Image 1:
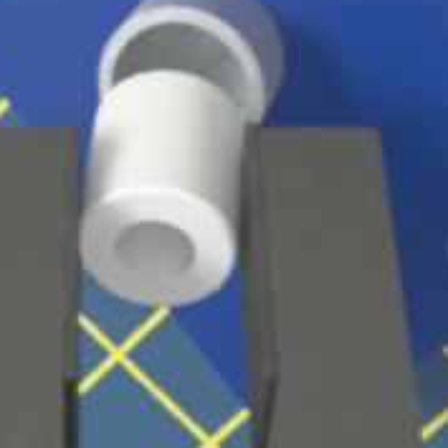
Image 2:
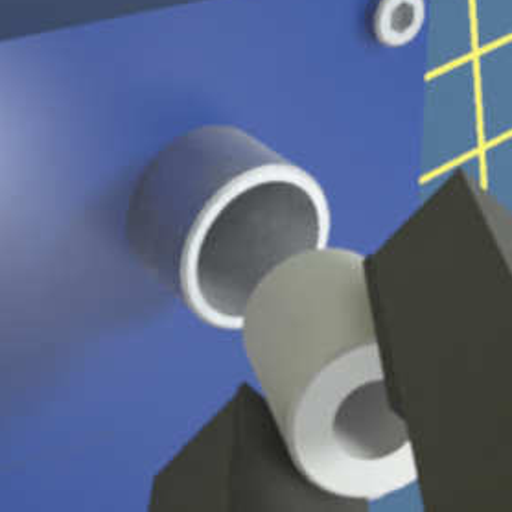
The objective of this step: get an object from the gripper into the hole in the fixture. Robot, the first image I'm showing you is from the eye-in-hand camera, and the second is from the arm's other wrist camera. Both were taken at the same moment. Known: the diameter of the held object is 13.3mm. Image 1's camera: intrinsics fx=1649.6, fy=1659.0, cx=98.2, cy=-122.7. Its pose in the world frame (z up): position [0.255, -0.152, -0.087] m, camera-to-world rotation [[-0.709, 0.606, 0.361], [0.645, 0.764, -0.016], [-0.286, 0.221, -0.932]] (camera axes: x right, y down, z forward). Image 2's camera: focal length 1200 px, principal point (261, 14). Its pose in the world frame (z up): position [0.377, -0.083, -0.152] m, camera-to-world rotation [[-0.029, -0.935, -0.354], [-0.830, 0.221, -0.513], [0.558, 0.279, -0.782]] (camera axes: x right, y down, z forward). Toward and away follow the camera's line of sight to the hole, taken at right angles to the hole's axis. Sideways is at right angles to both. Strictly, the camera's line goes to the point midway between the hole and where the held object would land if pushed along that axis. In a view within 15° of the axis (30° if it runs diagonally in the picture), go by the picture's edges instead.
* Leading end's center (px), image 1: (169, 130)
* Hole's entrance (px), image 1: (179, 90)
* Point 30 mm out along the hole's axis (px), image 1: (87, 221)
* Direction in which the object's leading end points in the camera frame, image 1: [0.11, -0.53, 0.84]
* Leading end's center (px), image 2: (318, 320)
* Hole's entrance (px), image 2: (260, 249)
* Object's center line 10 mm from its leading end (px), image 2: (355, 384)
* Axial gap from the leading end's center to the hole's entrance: 10.4 mm
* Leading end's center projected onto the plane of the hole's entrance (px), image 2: (251, 266)
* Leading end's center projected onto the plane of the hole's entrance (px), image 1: (196, 90)
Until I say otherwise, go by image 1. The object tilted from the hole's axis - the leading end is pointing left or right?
Left
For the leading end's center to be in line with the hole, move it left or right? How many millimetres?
Left, 1.7 mm
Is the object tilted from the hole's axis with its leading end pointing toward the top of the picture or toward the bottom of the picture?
Up
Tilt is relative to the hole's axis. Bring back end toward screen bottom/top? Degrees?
Toward screen top, 18.5°
